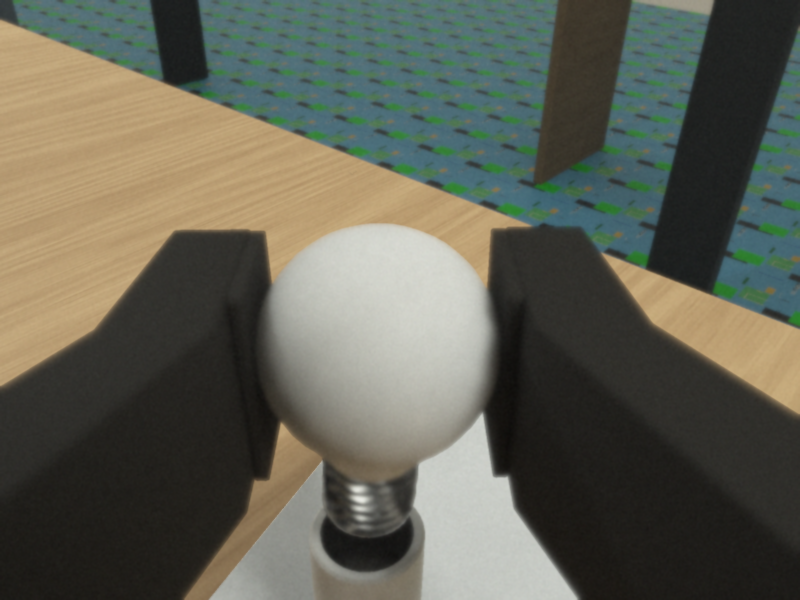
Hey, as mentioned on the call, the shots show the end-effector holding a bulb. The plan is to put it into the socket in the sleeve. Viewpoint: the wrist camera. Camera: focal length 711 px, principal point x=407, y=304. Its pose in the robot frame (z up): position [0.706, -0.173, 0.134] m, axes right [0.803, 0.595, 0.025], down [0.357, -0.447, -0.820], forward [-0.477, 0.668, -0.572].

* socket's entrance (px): x=367, y=531
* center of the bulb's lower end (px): x=368, y=499
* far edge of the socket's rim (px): x=366, y=494
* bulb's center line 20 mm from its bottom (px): x=375, y=391
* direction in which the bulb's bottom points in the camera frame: [-0.08, 0.77, 0.63]
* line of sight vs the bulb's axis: 35°
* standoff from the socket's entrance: 6.5 mm
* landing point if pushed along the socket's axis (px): x=368, y=531
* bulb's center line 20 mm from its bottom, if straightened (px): x=367, y=381
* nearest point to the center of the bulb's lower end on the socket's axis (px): x=366, y=498
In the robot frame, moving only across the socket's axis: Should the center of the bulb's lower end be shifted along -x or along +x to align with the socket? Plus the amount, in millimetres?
0.2 mm -x
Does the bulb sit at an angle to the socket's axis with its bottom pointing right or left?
left
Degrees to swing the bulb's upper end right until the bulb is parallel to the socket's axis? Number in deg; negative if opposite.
-3
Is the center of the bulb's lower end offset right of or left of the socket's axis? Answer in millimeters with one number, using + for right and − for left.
0.2
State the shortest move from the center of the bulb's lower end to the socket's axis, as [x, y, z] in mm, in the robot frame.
[-0.2, -0.1, 0.0]
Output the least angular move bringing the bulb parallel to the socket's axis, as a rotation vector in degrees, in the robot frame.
[-2, -5, 0]
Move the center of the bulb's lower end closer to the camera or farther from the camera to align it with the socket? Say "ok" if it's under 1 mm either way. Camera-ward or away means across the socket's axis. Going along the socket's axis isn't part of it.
ok
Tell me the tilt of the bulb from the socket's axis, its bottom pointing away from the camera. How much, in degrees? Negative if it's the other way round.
5
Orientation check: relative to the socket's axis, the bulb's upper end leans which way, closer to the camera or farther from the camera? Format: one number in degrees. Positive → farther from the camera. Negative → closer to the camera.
-5
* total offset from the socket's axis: 0.2 mm
